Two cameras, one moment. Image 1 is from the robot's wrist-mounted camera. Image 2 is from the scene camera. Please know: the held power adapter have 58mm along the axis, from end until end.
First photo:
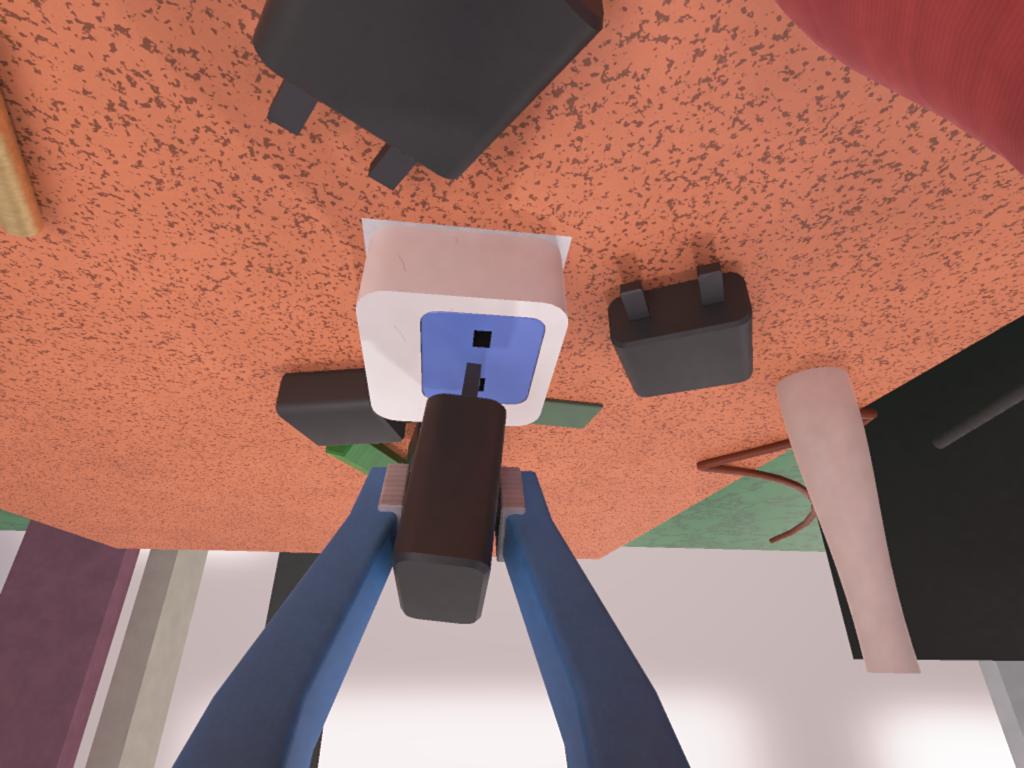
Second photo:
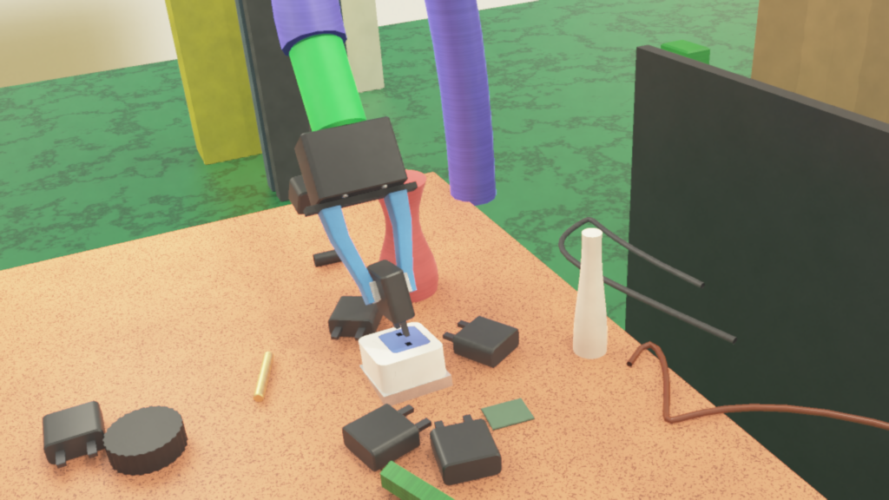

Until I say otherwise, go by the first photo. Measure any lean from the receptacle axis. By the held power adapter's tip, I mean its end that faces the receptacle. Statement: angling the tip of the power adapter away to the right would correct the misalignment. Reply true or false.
false

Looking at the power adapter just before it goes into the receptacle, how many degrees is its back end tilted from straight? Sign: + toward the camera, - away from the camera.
+3.5°

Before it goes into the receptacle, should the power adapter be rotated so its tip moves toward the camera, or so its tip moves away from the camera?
It should be rotated so its tip moves toward the camera.

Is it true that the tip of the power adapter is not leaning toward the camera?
Yes

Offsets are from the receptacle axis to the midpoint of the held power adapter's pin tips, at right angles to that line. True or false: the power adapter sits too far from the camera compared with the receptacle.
True

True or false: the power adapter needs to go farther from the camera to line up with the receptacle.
False

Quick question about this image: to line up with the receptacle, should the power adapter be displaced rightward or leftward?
It should be displaced rightward.

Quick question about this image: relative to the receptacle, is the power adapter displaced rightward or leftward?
It's displaced leftward.
